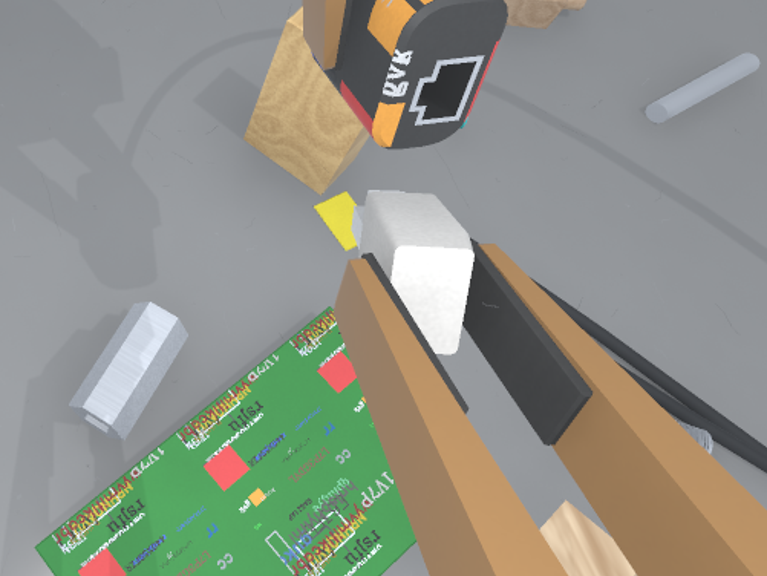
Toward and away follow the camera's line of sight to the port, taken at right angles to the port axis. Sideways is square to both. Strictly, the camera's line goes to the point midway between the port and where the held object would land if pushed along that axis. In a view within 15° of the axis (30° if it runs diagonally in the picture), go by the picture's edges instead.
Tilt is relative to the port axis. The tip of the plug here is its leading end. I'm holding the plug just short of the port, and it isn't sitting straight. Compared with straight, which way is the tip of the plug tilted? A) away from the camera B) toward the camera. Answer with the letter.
A
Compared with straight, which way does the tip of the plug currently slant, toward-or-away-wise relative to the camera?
Away from the camera
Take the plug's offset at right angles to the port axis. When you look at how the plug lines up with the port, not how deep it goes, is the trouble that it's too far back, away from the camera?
Yes
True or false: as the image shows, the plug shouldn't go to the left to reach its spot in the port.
True
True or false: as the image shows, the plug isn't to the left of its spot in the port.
False
